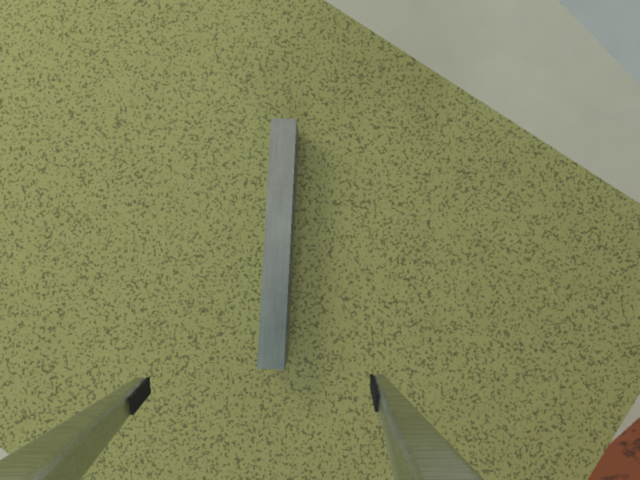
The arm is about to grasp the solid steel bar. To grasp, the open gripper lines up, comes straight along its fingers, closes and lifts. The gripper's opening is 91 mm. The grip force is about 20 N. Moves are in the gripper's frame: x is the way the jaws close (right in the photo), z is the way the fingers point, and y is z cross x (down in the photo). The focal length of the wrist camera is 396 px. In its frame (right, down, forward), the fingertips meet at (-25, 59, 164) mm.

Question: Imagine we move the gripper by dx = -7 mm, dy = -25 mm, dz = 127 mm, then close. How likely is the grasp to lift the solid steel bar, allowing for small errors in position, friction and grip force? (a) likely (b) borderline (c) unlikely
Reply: b

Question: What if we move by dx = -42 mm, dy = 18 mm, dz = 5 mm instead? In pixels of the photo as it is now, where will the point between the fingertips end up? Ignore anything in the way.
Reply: (167, 415)

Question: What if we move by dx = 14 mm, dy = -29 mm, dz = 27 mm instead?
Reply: (297, 296)

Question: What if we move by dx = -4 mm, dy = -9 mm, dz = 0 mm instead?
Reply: (250, 363)

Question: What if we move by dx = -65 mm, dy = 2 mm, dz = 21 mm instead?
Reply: (128, 367)

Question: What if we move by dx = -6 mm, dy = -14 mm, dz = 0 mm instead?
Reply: (242, 351)

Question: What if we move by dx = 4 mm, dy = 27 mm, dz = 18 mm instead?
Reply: (277, 417)

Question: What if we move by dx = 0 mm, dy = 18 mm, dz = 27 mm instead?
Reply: (270, 390)
